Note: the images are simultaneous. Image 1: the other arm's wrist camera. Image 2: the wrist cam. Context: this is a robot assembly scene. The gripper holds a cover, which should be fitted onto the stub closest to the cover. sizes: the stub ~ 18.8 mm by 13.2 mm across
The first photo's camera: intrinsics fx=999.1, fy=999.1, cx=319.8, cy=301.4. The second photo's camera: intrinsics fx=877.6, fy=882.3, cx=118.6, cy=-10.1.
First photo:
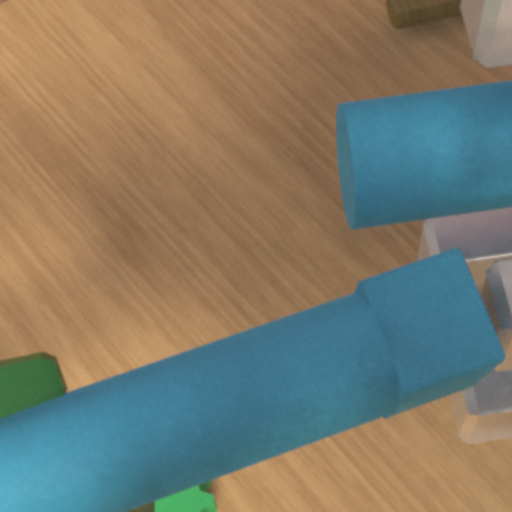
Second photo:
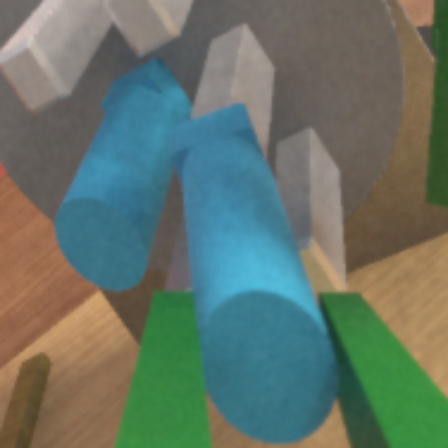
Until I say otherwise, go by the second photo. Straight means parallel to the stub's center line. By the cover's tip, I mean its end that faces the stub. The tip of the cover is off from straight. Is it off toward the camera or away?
away
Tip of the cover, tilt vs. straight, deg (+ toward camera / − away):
-8°
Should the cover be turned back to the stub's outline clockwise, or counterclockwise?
counterclockwise
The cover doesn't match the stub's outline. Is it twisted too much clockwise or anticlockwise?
clockwise
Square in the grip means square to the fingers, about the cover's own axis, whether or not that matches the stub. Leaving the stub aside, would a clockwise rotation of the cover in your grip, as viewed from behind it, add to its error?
No
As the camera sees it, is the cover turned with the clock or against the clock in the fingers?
against
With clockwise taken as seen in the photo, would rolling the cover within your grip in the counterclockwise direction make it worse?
Yes
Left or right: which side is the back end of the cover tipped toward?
Right
